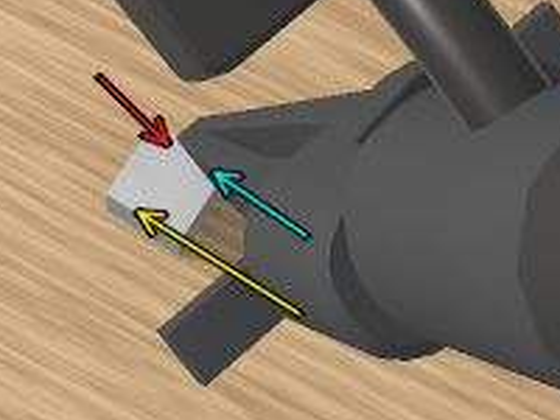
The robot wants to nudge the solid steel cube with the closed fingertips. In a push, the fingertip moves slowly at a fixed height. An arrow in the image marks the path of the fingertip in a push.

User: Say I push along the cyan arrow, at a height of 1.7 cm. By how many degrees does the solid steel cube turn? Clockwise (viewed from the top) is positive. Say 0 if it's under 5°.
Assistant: -28

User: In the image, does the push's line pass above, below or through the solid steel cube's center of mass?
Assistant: Above it

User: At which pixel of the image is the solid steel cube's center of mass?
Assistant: (166, 189)

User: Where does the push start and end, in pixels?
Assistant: From (306, 236) to (215, 173)
